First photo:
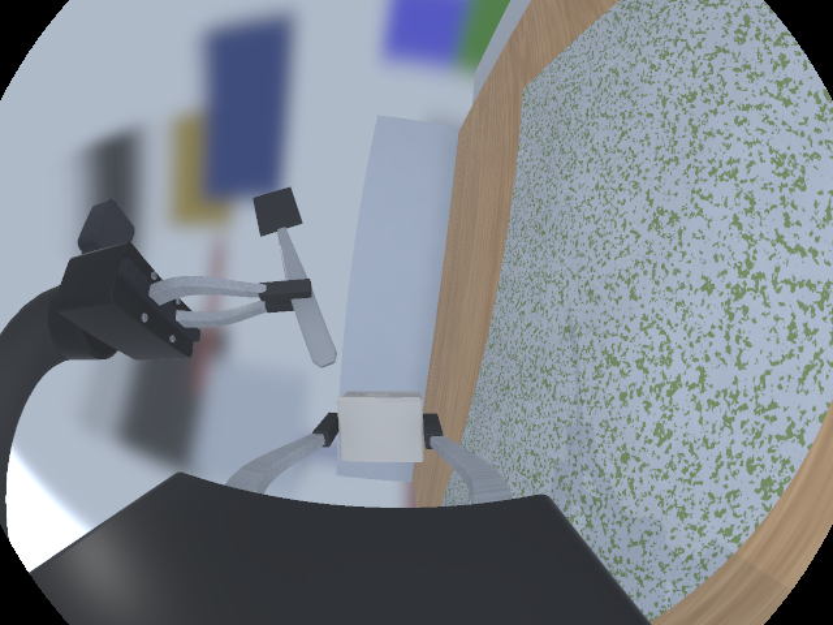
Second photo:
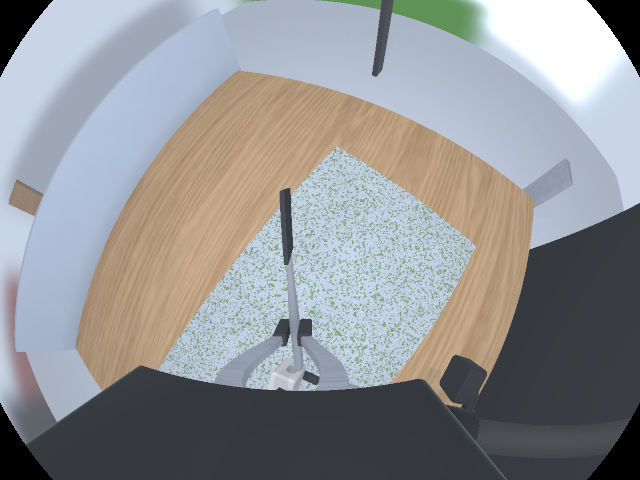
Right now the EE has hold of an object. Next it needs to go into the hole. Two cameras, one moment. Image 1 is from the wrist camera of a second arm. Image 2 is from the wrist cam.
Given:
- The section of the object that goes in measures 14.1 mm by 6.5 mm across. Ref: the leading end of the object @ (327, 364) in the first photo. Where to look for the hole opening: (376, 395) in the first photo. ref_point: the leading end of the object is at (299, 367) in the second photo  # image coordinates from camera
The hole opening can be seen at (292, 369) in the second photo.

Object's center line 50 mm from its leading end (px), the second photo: (294, 320)
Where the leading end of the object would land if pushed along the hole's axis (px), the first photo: (328, 397)
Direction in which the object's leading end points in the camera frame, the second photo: [0.02, 0.96, 0.27]
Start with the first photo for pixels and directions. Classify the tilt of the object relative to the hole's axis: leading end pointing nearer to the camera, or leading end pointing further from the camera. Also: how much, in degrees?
Nearer, 19°
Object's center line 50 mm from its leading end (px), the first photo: (299, 286)
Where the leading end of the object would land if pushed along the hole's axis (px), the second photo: (294, 383)
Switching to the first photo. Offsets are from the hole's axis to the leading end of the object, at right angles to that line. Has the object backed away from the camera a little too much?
No
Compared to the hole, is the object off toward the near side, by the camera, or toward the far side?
Toward the near side, 4.2 mm.
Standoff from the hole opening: 17.2 mm
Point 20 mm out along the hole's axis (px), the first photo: (376, 358)
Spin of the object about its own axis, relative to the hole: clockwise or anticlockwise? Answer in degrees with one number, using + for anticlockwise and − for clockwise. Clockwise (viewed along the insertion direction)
16
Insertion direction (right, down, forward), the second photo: [-0.29, 0.95, -0.11]
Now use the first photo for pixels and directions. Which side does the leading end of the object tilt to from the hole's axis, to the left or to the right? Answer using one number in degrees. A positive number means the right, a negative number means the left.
22
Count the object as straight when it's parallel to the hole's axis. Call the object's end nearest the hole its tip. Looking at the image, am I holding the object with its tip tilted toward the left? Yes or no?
No
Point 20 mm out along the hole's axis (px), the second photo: (298, 351)
